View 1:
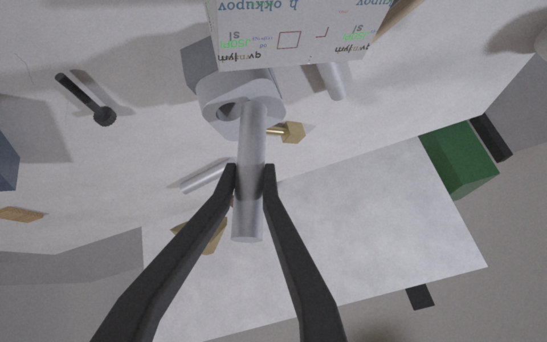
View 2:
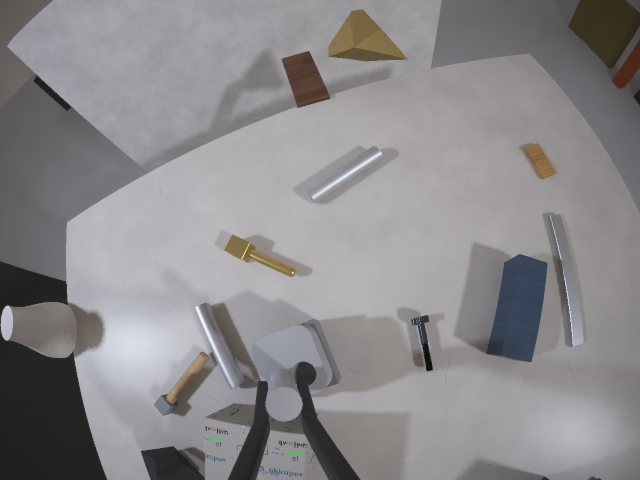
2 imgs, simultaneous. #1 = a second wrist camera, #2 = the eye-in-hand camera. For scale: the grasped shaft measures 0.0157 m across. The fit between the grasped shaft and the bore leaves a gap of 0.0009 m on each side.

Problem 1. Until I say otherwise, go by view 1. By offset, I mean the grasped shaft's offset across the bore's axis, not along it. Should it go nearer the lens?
No
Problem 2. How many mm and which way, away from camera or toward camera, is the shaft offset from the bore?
1 mm toward the camera.
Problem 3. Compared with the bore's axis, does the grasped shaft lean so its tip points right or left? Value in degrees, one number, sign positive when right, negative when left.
19
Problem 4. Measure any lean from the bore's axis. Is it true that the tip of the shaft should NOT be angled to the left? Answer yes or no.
no
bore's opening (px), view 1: (230, 112)
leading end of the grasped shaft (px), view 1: (253, 109)
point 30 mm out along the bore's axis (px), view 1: (243, 153)
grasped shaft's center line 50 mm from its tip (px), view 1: (249, 186)
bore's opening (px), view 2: (303, 374)
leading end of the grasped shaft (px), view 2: (282, 379)
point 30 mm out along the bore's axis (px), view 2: (290, 381)
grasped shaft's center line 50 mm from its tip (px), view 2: (283, 392)
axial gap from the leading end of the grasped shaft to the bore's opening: 4 mm
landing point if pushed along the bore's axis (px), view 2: (284, 378)
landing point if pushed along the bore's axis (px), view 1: (251, 103)
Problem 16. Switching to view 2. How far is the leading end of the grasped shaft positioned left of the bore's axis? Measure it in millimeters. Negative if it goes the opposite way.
14
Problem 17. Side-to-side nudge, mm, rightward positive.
14 mm
